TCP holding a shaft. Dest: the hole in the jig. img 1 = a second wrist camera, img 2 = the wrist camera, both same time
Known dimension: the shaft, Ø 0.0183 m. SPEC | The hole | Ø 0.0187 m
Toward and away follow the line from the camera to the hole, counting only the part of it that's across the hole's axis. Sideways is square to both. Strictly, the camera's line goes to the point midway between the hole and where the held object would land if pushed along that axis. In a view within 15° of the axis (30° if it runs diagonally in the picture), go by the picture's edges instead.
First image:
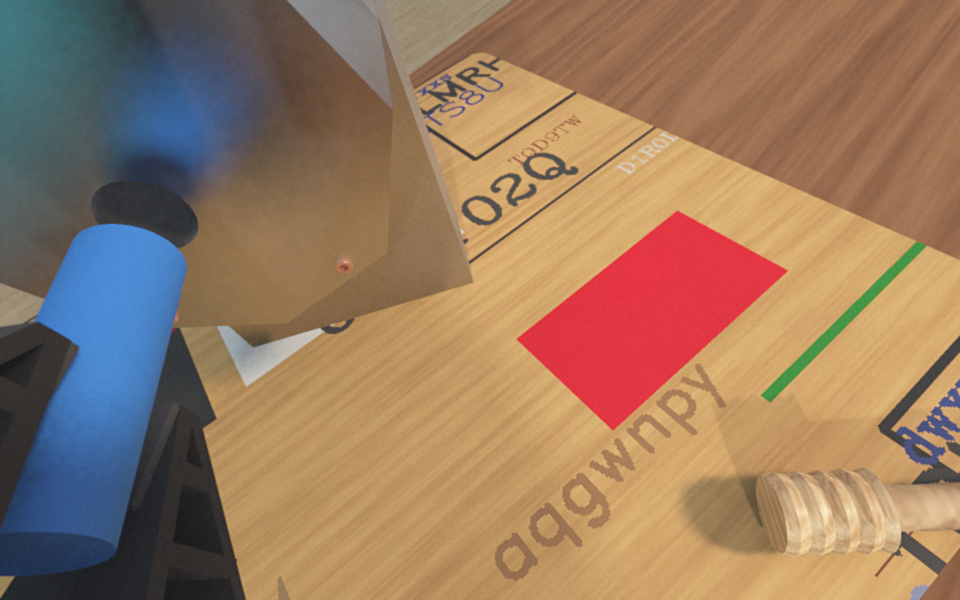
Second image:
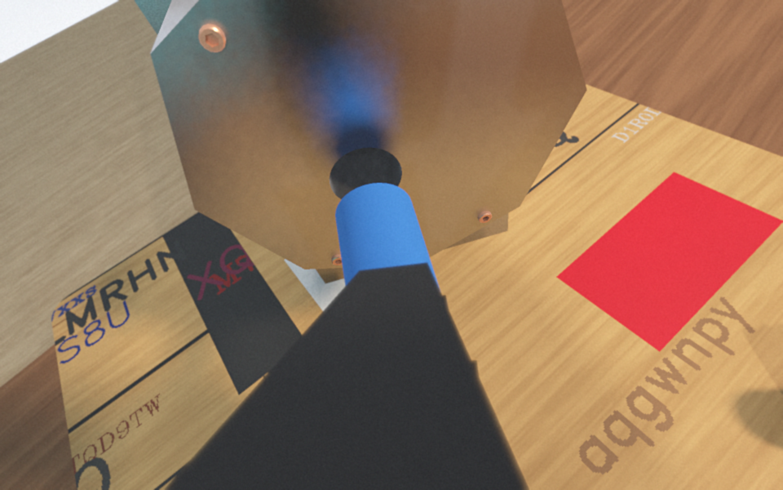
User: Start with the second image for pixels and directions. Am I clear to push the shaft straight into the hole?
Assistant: Yes. It's lined up and straight, so slide it straight in.
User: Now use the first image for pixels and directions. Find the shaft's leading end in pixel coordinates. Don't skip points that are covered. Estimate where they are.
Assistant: (131, 260)
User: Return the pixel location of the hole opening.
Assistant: (146, 218)
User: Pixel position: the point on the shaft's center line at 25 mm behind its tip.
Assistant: (92, 371)
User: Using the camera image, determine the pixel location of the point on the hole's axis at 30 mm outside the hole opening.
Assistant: (105, 333)
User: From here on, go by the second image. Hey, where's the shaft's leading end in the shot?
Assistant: (374, 212)
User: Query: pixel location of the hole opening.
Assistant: (366, 178)
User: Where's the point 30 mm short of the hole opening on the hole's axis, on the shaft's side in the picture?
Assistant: (388, 272)
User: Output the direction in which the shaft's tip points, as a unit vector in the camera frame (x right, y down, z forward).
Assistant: [-0.19, -0.77, 0.61]
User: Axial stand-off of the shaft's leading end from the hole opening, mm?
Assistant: 12 mm
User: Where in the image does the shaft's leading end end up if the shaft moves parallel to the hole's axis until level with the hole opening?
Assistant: (366, 178)
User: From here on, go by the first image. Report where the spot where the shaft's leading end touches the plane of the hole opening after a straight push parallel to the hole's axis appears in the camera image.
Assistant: (146, 218)
